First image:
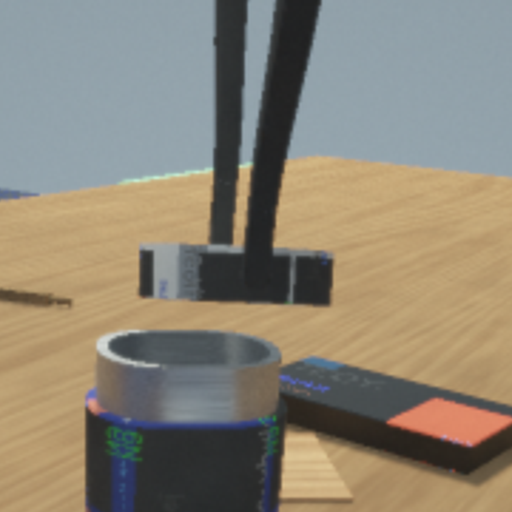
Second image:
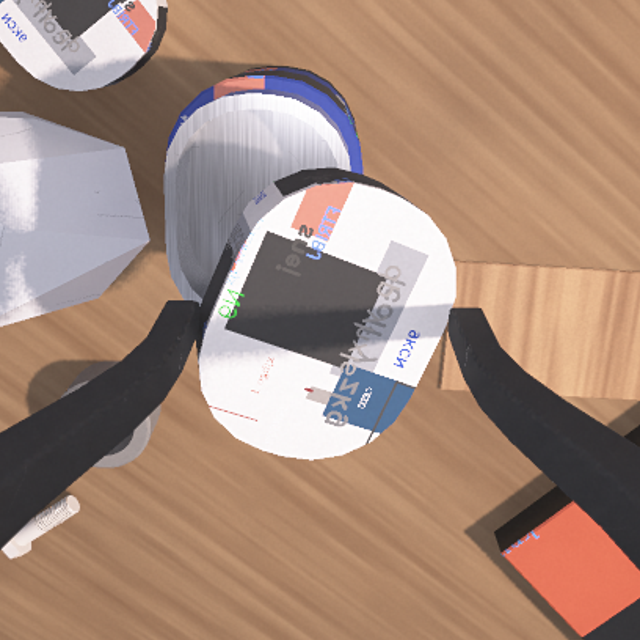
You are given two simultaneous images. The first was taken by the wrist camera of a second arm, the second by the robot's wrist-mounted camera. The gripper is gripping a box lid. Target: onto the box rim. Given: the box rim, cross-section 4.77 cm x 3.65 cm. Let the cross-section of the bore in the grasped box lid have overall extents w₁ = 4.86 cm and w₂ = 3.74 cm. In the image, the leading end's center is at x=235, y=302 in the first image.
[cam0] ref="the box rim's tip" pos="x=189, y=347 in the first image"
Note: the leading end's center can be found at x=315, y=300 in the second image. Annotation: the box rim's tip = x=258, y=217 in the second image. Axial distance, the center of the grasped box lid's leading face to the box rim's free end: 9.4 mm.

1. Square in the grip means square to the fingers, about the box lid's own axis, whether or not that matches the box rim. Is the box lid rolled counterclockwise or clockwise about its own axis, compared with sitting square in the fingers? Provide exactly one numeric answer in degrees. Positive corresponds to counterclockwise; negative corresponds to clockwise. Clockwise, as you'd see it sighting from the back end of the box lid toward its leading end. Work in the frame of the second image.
-23

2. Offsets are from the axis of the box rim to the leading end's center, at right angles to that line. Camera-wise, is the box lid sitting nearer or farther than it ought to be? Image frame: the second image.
farther

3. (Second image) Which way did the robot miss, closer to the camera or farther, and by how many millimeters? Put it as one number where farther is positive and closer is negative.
+11.3 mm

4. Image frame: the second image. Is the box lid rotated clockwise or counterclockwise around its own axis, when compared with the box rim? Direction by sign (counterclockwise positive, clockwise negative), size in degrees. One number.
-23

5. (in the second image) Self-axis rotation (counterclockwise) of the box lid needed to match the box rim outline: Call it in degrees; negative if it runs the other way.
23

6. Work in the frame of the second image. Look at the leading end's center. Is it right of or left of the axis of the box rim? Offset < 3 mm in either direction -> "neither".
right

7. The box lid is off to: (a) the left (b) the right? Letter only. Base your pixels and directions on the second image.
b

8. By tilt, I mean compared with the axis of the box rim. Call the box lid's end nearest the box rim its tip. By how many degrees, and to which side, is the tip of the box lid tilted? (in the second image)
12° to the left

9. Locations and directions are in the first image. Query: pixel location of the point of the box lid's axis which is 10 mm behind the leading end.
x=236, y=263

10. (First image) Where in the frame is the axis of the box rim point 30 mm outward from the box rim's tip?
x=194, y=229

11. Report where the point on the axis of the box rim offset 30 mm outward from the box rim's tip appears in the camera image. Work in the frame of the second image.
x=241, y=259

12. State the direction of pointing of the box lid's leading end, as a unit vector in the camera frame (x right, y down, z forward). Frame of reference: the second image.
[-0.22, -0.30, 0.93]

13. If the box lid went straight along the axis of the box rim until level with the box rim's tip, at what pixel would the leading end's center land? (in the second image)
x=316, y=286

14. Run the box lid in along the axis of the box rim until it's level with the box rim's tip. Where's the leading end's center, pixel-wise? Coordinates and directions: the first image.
x=232, y=336

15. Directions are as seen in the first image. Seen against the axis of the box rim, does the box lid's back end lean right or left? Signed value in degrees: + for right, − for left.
-1

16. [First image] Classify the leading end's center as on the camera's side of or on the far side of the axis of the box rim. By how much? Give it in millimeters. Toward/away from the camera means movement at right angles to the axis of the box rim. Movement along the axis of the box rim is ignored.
13.9 mm to the far side

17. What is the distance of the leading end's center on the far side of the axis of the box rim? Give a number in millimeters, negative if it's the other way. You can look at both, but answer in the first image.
13.9
